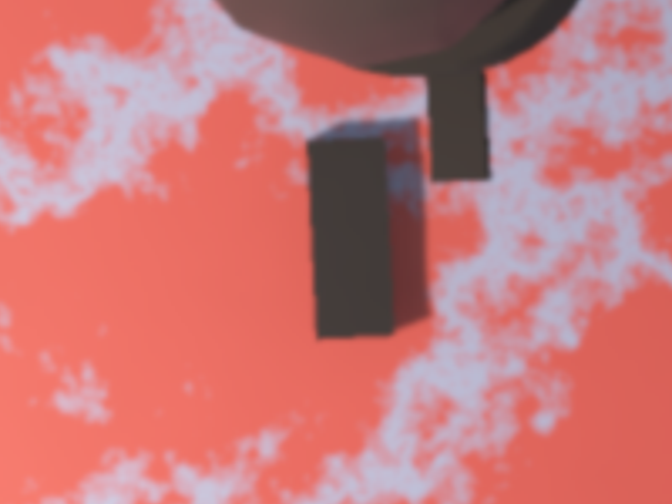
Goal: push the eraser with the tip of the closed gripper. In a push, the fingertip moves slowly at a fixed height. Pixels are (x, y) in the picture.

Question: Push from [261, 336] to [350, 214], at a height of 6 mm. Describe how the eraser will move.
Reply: It slides along with almost no turn.
